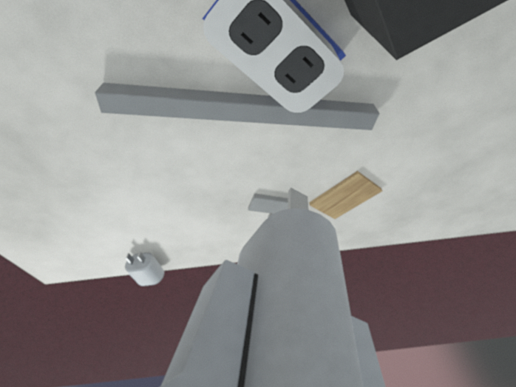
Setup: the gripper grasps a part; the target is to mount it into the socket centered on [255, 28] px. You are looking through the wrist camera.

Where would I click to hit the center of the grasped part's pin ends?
[287, 205]
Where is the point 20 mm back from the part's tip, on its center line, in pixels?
[285, 259]
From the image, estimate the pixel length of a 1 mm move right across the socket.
2.1
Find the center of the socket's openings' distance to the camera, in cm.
13.8 cm
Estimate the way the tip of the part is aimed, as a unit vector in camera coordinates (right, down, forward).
[0.08, -0.44, 0.89]
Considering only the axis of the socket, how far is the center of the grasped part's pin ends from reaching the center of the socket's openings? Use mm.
Hard to tell from nearly end-on: about 72 to 87 mm. A look from the side would settle it.
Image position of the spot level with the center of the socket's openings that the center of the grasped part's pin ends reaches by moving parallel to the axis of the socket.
[282, 97]
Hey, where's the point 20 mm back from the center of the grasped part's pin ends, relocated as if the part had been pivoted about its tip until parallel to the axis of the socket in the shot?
[289, 265]
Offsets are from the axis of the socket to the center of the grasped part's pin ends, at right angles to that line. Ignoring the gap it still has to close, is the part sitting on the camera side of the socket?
No
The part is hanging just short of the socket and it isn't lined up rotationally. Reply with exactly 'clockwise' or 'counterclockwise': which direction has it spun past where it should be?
counterclockwise
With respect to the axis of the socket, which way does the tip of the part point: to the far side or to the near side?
far side
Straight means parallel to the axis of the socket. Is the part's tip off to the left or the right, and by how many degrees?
The right, 4°
